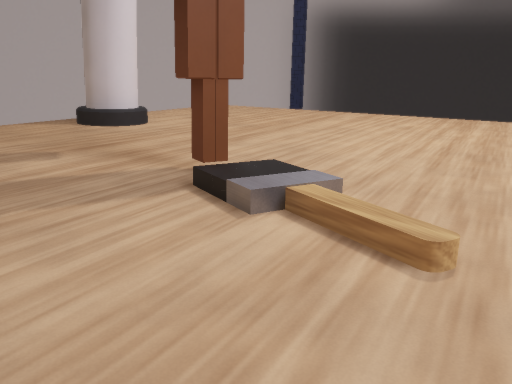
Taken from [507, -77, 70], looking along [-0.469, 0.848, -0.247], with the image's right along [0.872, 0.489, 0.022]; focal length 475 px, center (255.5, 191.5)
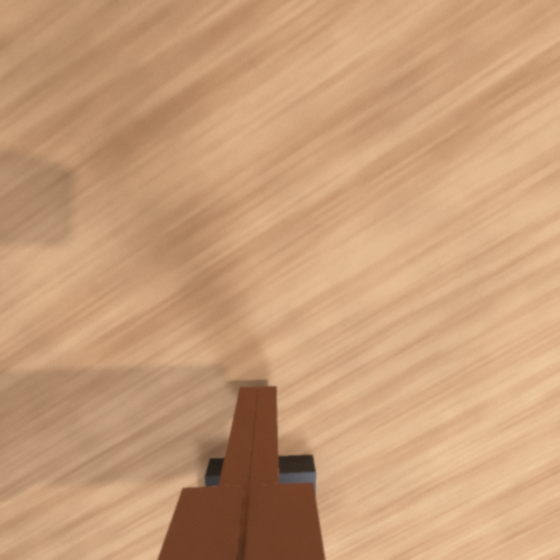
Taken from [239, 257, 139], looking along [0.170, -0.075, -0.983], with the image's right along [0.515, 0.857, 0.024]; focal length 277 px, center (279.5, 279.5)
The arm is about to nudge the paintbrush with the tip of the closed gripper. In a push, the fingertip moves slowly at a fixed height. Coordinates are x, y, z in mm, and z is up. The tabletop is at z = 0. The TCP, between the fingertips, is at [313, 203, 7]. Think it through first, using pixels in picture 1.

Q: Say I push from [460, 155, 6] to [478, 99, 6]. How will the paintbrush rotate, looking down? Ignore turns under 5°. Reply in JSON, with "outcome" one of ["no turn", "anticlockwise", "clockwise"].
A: Center of mass: [290, 192]
Path: [398, 207] to [413, 250]
Looking along the push, its line passes 55 mm left of the center of mass.
Pushing on the left turns it clockwise.
Answer: {"outcome": "clockwise"}
